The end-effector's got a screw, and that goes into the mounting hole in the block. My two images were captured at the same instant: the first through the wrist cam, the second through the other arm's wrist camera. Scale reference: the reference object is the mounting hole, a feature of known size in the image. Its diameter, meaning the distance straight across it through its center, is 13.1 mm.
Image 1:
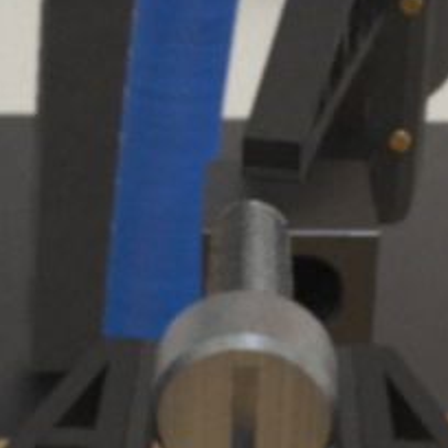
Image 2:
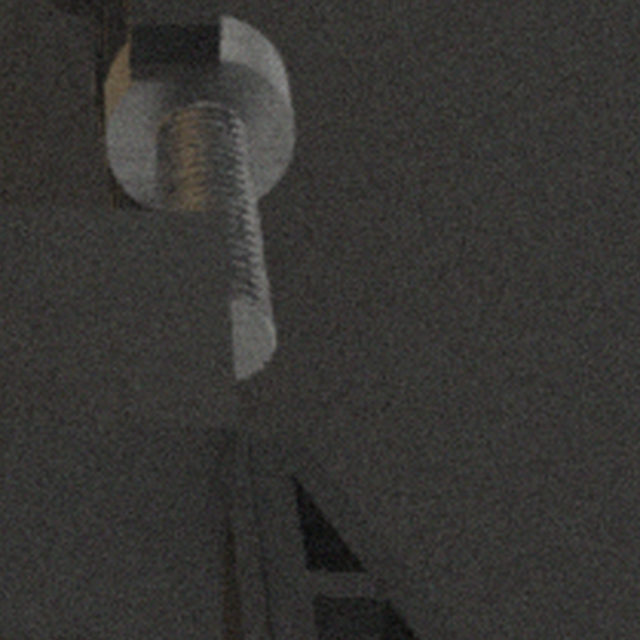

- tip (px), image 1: (250, 234)
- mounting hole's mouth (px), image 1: (300, 294)
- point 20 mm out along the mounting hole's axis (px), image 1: (305, 357)
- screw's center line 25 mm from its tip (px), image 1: (247, 316)
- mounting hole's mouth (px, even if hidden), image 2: (108, 303)
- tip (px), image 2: (220, 344)
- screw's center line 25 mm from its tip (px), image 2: (207, 206)
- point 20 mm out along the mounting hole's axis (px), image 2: (110, 186)
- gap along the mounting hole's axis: 3.8 mm
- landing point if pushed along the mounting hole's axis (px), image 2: (221, 368)
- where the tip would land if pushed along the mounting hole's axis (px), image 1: (250, 224)

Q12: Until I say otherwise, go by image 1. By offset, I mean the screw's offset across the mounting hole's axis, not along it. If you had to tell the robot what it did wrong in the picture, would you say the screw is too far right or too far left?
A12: I'd say it's too far left.

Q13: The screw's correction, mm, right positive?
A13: 7.3 mm

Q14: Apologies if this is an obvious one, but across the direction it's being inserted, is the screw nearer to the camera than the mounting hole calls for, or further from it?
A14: nearer

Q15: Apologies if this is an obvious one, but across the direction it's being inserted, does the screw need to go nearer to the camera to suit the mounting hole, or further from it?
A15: further

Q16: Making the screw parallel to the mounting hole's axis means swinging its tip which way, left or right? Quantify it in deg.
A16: 1 deg left

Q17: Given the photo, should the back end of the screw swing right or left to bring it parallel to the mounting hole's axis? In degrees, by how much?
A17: 1 deg right

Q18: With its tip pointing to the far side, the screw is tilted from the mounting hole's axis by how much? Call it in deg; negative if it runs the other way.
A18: -1

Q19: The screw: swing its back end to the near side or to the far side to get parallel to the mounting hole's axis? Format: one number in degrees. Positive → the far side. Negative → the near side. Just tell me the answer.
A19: -1
